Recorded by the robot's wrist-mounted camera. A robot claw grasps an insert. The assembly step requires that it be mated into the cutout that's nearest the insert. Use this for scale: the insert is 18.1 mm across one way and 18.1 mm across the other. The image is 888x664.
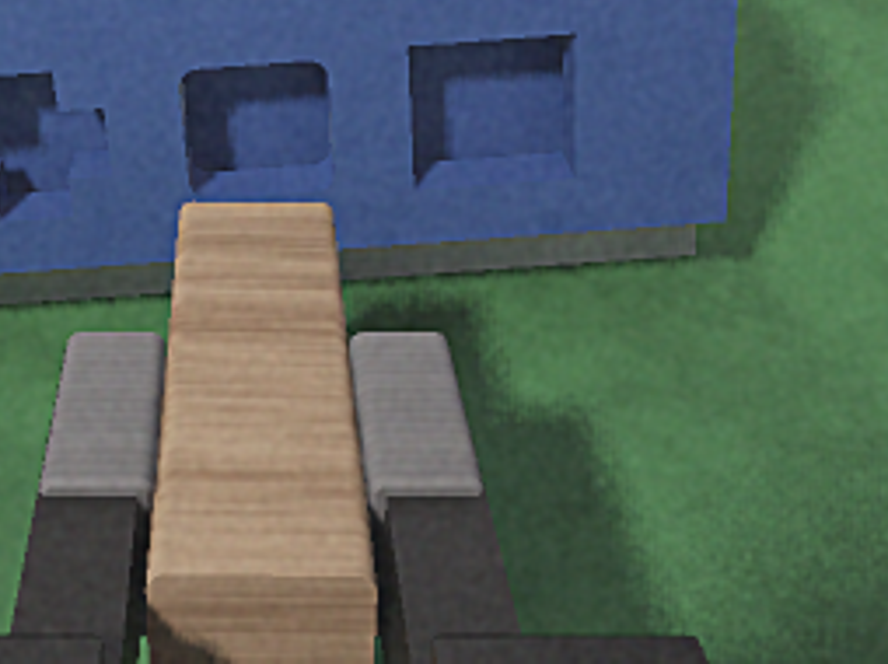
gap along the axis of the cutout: 22.9 mm
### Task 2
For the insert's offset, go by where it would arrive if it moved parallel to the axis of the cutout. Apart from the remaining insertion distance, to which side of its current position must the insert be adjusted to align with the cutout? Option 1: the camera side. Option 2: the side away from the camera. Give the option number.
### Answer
1
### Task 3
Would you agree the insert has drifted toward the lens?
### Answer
No
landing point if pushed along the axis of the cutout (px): (253, 155)
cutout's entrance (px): (257, 131)
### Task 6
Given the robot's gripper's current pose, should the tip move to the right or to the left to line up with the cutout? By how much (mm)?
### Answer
0.8 mm right
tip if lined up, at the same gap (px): (261, 238)
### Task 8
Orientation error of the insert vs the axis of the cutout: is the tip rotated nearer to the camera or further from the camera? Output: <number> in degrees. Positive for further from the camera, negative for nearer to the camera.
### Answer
-1
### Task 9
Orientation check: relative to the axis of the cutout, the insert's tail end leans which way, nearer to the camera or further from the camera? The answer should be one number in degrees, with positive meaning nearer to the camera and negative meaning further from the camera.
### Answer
-1
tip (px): (256, 266)
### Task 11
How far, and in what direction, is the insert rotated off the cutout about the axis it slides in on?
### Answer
5 degrees clockwise
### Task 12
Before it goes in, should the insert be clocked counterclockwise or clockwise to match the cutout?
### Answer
counterclockwise
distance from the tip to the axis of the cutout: 4.0 mm
